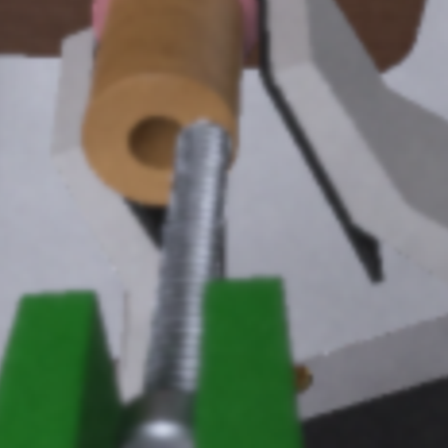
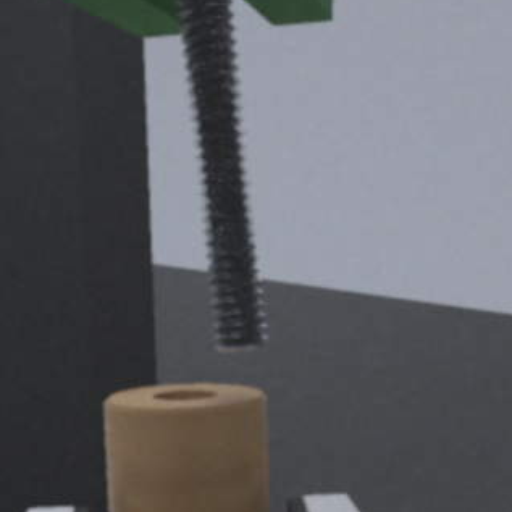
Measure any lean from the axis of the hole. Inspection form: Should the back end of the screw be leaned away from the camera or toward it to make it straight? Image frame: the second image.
The back end should be leaned 5° away from the camera.

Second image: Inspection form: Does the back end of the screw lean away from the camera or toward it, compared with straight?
The back end leans 5° toward the camera.

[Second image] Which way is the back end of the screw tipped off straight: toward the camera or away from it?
The back end is tipped toward the camera.

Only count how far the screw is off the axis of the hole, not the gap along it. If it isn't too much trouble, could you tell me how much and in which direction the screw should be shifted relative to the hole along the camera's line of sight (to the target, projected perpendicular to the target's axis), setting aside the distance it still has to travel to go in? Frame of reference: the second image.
1 mm toward the camera

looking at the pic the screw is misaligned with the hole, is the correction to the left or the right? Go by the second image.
to the left

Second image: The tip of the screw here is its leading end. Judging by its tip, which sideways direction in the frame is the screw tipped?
Right
